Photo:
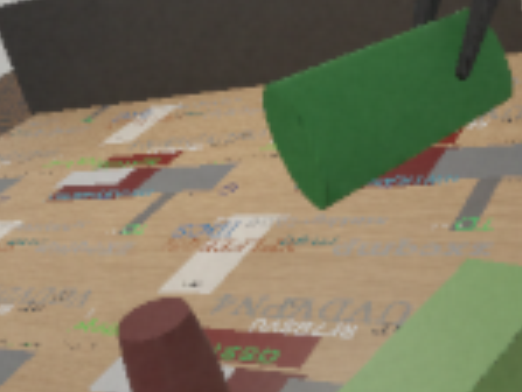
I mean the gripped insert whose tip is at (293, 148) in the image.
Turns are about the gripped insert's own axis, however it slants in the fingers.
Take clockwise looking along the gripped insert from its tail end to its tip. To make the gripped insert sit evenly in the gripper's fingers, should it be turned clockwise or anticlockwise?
Anticlockwise
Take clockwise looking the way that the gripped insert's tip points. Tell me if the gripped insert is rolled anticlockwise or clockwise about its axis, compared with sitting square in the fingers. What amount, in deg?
19.1° clockwise
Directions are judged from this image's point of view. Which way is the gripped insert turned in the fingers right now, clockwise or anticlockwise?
Anticlockwise
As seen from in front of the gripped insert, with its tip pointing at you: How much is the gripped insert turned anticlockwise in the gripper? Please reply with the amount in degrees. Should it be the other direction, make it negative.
19.1
